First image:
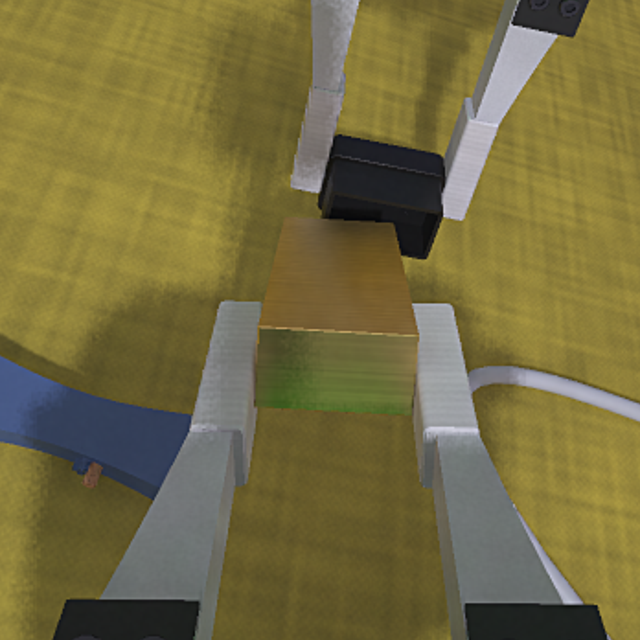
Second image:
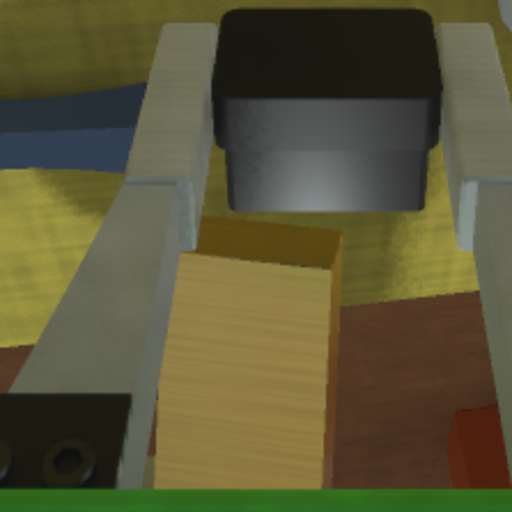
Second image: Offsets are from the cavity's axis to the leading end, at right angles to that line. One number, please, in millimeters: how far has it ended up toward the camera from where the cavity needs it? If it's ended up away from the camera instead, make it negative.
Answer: +2.0 mm
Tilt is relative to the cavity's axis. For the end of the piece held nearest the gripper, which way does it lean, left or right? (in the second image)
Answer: left
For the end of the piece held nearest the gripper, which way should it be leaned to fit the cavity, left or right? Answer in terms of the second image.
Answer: right
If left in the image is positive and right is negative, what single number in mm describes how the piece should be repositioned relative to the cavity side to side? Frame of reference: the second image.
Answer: -12.3 mm
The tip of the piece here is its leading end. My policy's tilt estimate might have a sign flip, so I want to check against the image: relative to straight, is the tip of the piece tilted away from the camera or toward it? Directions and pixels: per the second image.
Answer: The tip is tilted away from the camera.
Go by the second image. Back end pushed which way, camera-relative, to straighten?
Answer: Away from the camera.
